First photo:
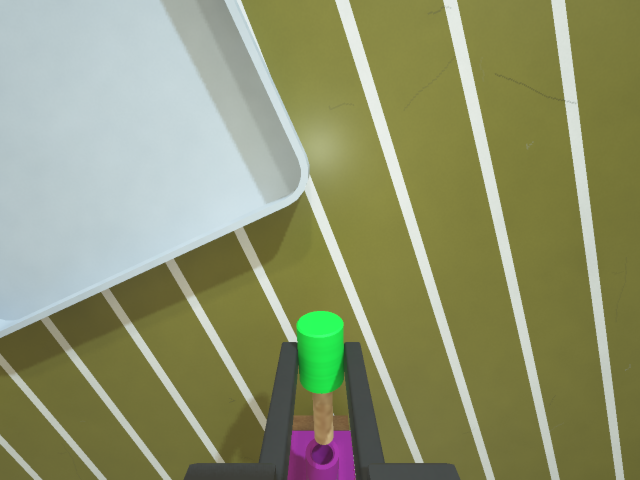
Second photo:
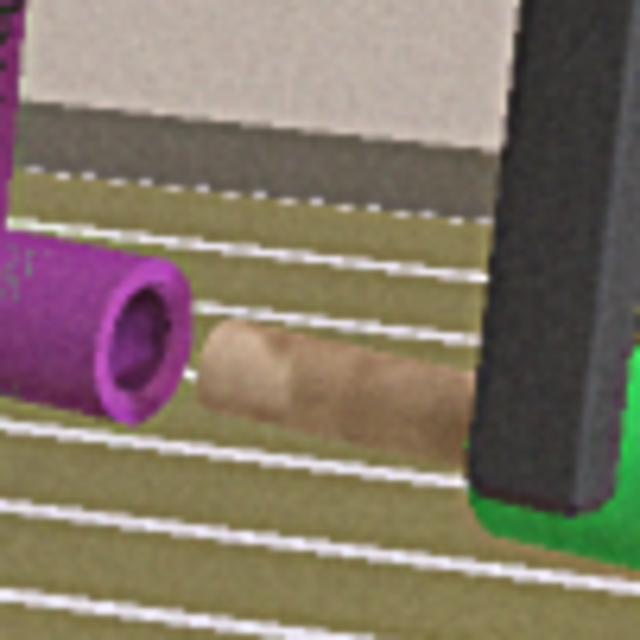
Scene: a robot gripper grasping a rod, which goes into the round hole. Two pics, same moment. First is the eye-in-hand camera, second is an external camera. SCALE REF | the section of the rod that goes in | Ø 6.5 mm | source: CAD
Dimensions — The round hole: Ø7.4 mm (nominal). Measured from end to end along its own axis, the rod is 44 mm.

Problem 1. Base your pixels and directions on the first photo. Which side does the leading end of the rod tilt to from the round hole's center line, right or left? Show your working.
Leading end at (323, 435)
30 mm back along its center line: (321, 361)
If it were straight, that would be at (324, 362)
The difference has a component of 3.1 px left
At about 3.21 px/mm, that's 3.1 / 3.21 = 1.0 mm
Its back end leans asin(1.0 / 30) = 2° that way, so its leading end points right
=> Right
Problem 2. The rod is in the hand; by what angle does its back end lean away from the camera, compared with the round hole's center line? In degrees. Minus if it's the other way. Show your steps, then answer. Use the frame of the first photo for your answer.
If it were straight, the rod would be seen about 39° from end-on
It's seen about 41° from end-on
Its back end leans 41 - 39 = 2° away from the camera, so its leading end points toward the camera
=> 2
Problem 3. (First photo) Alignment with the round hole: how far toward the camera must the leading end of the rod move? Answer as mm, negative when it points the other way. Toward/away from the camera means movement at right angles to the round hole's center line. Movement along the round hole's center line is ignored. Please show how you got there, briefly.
The first photo: leading end at (323, 435), round hole at (322, 452)
The second photo: leading end at (222, 365), round hole at (145, 342)
Let g be the gap along the axis, d the offset away from the first photo's camera, and s the offset to the right in the first photo
s ≈ 0.5 mm
In the first photo it looks 4.5 mm out along the axis: 0.6 g + 0.8 d = 4.5
In the second photo it looks 0.4 mm across the axis (down is positive): 0.98 d + 0.21 s = 0.4
Solving: g = 7.1 mm, d = 0.3 mm
=> 0.3
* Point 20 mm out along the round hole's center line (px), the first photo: (322, 406)
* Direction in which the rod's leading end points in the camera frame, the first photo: [0.03, 0.96, 0.28]
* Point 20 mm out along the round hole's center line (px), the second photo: (384, 392)
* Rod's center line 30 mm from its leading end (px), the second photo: (598, 450)
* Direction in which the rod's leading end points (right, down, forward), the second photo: [-0.73, -0.28, 0.63]
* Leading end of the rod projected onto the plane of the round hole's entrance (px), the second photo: (140, 347)
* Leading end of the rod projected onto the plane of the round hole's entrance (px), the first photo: (323, 451)
